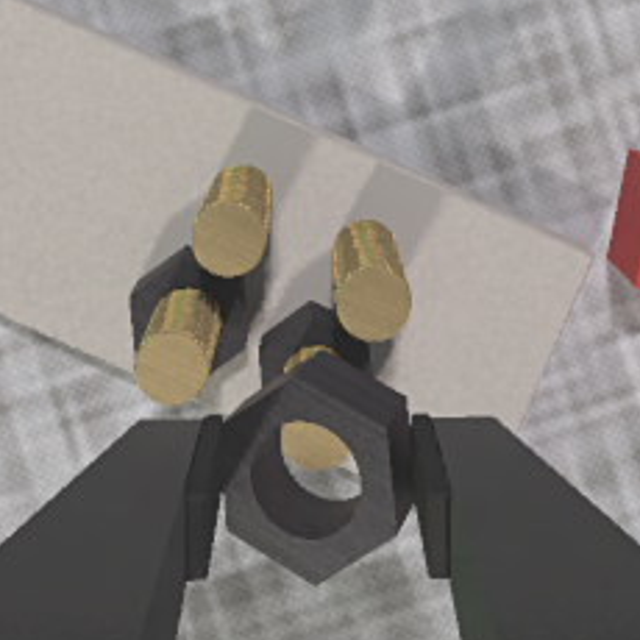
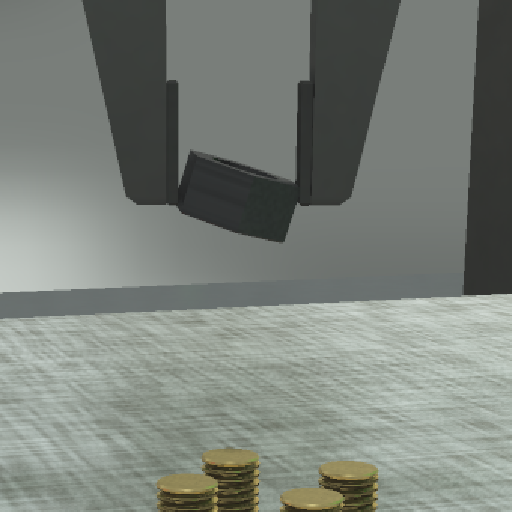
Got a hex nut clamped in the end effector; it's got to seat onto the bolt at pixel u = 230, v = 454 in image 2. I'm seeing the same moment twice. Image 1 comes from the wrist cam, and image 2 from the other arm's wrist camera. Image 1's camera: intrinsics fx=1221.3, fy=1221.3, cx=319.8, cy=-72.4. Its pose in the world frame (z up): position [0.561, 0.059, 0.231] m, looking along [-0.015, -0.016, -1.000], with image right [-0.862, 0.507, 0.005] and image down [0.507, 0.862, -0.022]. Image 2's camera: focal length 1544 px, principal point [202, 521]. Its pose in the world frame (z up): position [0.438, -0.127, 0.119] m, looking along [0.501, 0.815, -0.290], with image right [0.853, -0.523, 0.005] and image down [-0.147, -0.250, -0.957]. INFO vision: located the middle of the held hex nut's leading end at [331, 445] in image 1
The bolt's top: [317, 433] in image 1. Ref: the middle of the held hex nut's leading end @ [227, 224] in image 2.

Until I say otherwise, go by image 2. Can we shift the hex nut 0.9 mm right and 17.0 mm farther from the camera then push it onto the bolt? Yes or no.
No. Tilt the hex nut's rear end 17° left, pivoting on its leading end. Then make that move, and push it straight on.
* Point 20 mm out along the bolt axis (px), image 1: [317, 490]
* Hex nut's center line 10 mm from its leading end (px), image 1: [305, 479]
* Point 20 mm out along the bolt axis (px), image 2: [231, 355]
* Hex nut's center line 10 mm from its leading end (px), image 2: [244, 169]
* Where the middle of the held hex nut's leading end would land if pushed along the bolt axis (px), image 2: [225, 477]
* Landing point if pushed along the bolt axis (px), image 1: [327, 322]
